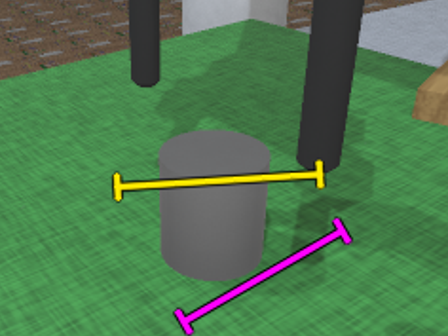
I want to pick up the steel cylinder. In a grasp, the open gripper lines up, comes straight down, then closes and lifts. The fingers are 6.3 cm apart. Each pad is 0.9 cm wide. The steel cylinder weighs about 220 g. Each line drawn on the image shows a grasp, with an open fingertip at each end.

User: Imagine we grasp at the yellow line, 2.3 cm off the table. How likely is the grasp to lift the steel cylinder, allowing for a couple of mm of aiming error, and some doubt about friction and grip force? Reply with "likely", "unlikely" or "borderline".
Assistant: likely
